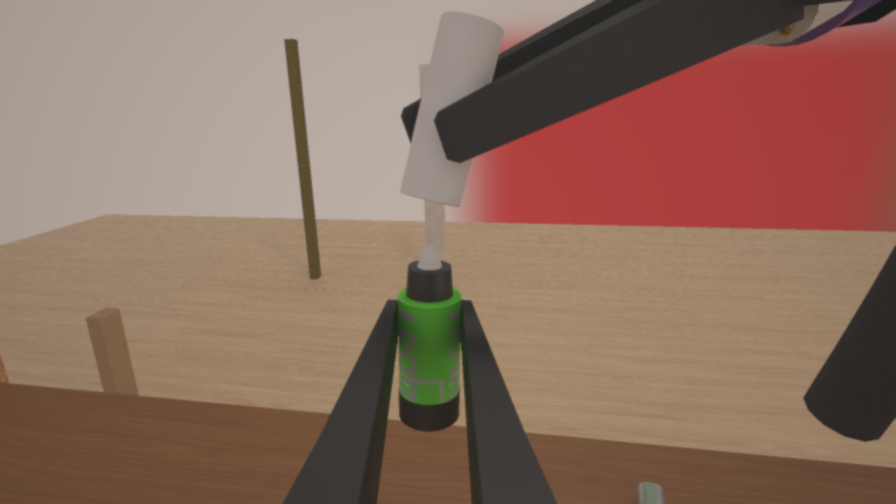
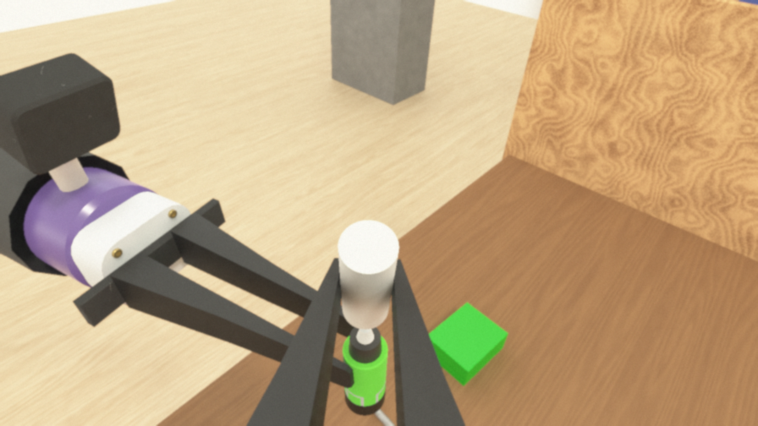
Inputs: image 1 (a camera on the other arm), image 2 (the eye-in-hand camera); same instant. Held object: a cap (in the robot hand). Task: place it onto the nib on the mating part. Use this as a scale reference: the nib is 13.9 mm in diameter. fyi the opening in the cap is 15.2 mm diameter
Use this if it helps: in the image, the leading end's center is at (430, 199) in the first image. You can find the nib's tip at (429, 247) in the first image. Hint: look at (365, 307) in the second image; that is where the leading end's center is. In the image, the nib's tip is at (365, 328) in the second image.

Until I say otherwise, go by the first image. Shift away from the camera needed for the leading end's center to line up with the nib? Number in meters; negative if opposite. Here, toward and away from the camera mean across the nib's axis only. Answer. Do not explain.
0.0000
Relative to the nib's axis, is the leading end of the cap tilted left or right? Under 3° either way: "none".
left
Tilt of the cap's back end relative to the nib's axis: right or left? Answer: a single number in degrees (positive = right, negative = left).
13
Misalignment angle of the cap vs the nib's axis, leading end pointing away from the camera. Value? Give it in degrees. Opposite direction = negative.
-9
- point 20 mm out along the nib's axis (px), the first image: (429, 176)
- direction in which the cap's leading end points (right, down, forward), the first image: [-0.24, 0.96, 0.14]
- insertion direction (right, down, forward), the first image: [-0.01, 0.95, 0.30]
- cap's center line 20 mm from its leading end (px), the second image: (366, 285)
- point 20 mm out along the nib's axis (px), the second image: (365, 296)
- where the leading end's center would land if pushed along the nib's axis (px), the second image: (365, 328)
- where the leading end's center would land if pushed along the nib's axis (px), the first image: (429, 247)
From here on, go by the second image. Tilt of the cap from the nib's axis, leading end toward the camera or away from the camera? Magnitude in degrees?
16° away
